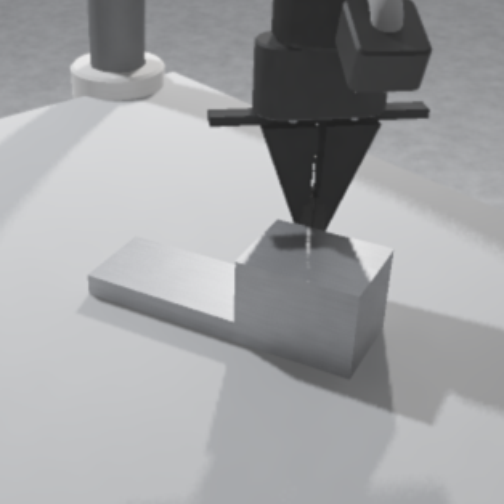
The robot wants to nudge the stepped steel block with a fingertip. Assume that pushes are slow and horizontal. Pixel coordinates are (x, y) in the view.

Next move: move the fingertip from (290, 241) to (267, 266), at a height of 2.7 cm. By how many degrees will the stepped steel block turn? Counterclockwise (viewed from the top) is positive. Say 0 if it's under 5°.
14
